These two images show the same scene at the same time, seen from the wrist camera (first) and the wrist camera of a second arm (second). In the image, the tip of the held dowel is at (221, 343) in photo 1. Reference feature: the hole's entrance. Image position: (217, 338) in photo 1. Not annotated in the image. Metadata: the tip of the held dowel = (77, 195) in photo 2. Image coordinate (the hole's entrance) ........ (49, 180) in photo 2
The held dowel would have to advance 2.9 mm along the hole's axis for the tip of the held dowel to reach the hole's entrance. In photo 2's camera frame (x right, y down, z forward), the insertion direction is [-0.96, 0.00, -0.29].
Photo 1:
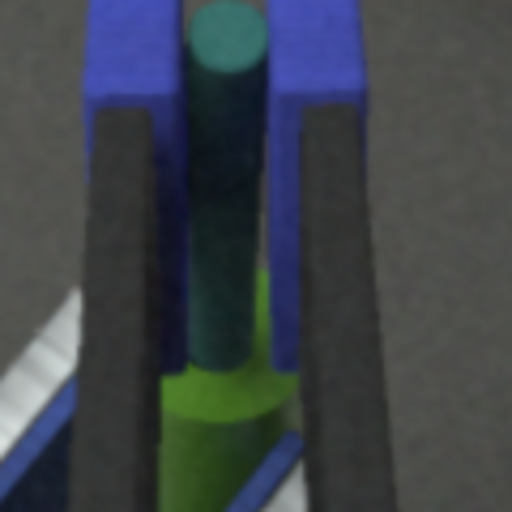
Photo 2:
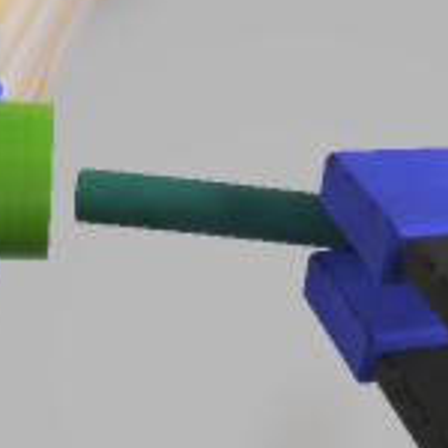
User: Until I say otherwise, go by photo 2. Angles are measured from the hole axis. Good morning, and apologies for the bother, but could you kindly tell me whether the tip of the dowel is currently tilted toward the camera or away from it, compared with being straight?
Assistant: Away
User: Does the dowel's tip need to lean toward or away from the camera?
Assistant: It needs to lean toward the camera.
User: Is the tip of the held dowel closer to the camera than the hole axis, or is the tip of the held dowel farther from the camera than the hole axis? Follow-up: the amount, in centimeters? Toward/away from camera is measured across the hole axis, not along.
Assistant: 0.21 cm closer
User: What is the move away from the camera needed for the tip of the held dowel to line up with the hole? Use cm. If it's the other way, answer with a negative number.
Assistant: 0.21
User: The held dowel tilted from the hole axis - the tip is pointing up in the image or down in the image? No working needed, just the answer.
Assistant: Up
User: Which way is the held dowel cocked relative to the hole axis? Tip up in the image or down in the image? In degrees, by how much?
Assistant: 4° up
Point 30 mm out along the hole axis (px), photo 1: (233, 102)
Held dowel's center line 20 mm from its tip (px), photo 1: (223, 232)
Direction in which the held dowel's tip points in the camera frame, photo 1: [-0.03, 0.61, 0.79]
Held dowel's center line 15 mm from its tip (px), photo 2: (226, 210)
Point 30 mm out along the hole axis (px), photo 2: (329, 192)
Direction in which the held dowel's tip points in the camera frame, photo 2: [-0.99, -0.10, -0.13]
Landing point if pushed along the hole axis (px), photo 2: (49, 194)
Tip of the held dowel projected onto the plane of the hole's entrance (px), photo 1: (219, 363)
